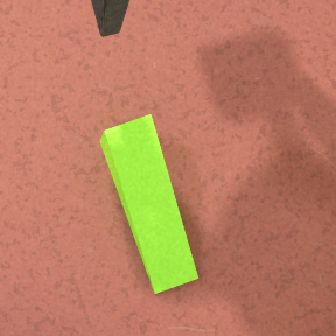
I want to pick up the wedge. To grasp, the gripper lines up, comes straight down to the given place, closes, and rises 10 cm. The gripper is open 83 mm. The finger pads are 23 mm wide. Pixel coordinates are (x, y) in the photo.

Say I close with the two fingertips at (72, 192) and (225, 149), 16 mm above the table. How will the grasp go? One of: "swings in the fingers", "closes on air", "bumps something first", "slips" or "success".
success
